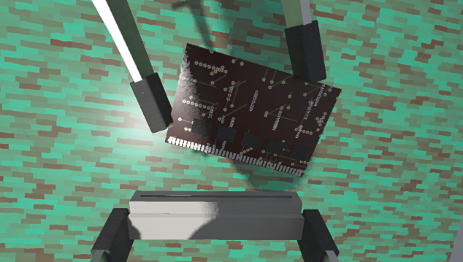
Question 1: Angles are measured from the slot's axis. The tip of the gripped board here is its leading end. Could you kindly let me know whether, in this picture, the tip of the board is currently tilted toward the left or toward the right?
The tip is tilted toward the left.
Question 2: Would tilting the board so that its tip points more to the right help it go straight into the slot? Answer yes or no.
yes
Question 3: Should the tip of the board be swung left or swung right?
It should be swung right.
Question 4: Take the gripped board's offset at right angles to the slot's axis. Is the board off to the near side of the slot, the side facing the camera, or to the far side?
far
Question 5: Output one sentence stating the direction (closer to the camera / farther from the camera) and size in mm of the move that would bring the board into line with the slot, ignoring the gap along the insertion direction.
Move it 12.1 mm closer to the camera.
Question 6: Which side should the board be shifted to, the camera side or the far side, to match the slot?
The camera side, 12.1 mm.
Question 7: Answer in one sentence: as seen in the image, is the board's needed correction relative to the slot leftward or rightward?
Its needed correction is leftward.
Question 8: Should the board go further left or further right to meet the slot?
left
